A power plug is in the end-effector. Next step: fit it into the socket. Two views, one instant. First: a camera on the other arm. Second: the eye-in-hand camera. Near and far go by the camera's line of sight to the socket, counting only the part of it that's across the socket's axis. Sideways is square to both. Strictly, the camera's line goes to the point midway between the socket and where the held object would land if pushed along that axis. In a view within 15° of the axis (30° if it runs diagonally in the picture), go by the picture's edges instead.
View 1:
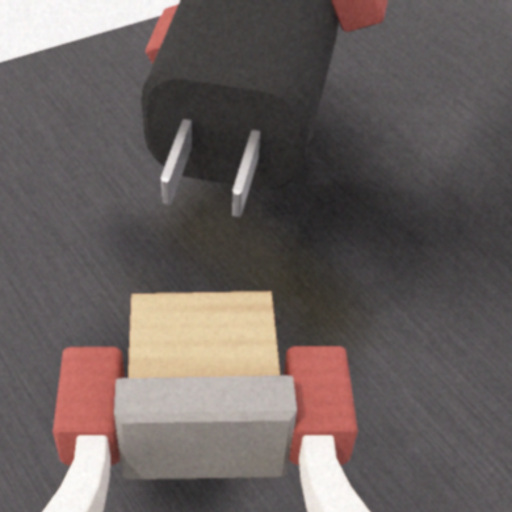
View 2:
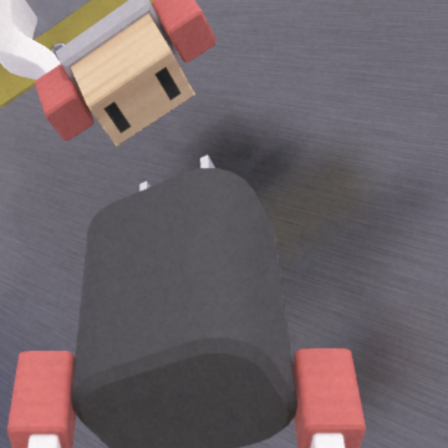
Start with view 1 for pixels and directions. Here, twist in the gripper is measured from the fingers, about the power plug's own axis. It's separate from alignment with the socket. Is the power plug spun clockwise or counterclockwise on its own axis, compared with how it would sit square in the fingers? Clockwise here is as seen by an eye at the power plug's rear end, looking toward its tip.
counterclockwise
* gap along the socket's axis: 28 mm
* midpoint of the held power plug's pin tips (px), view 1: [200, 199]
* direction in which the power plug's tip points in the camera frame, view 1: [-0.25, 0.84, -0.48]
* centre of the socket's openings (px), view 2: [142, 100]
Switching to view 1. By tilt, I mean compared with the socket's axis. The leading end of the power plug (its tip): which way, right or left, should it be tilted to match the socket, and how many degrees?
Right, 16°
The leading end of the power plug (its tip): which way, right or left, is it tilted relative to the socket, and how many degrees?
Left, 16°
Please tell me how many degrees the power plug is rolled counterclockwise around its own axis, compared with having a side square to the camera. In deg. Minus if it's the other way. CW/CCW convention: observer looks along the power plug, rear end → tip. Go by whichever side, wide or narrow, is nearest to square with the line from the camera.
-14
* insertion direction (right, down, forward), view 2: [-0.28, -0.74, 0.62]
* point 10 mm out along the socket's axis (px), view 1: [199, 273]
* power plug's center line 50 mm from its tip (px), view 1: [260, 21]
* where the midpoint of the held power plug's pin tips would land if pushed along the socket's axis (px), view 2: [140, 102]
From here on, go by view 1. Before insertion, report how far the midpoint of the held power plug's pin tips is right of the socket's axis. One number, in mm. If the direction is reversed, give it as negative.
1
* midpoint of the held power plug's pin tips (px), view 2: [180, 180]
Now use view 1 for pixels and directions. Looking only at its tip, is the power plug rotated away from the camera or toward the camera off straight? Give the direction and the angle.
Away from the camera, 7°
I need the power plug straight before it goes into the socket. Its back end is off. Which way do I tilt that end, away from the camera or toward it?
Away from the camera.
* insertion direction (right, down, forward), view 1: [0.01, 0.79, -0.61]
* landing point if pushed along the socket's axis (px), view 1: [205, 319]
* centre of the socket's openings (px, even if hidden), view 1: [201, 319]
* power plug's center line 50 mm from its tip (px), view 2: [184, 389]
